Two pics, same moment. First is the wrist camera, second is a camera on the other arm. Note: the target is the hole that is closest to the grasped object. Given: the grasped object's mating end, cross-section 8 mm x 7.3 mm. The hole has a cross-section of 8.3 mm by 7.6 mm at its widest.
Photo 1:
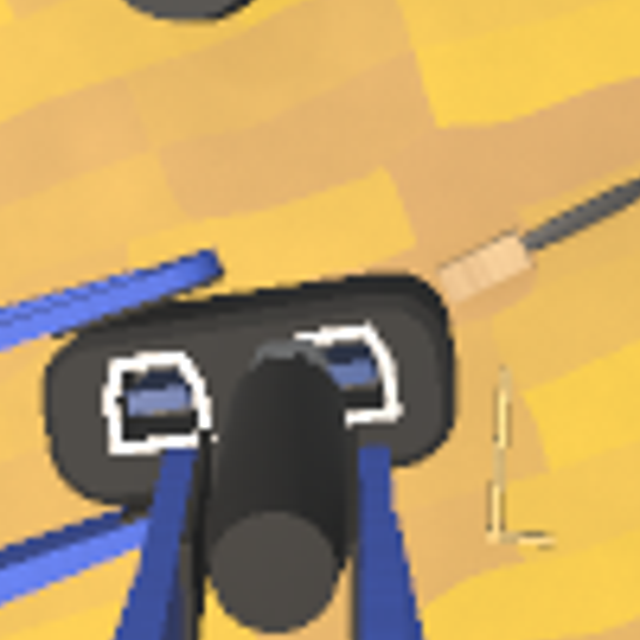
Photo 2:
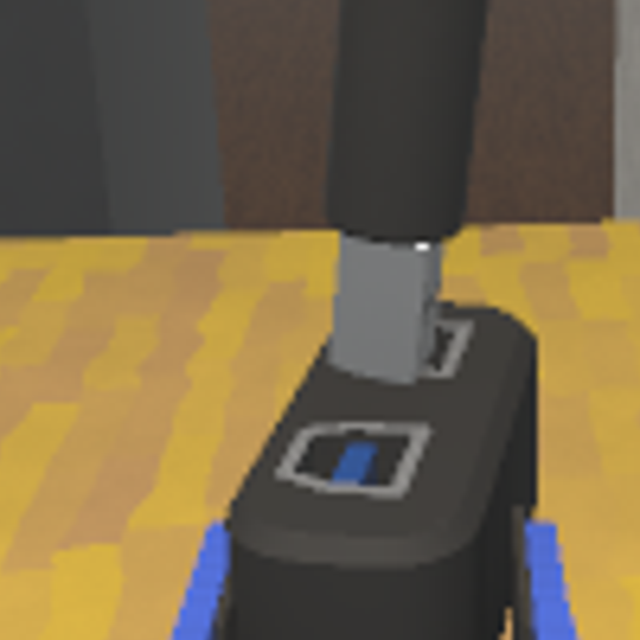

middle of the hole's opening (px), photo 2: (405, 346)
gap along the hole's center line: 1 mm
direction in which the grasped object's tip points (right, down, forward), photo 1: [0.01, -0.19, 0.98]
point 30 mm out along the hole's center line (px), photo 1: (316, 447)
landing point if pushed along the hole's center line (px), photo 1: (292, 373)
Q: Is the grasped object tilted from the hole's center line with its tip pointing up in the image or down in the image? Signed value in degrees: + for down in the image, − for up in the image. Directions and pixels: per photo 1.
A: -6
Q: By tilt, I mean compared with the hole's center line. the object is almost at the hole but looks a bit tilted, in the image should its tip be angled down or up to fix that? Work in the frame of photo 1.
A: its tip should be angled down.
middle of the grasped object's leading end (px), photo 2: (380, 361)
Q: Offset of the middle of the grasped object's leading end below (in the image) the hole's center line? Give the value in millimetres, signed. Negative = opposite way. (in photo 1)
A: 0
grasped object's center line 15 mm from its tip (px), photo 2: (396, 187)
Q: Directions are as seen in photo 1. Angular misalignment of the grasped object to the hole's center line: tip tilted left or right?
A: left
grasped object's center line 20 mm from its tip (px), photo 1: (285, 440)
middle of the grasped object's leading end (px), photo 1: (291, 375)
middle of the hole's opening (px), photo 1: (342, 376)
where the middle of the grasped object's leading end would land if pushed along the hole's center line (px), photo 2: (380, 371)
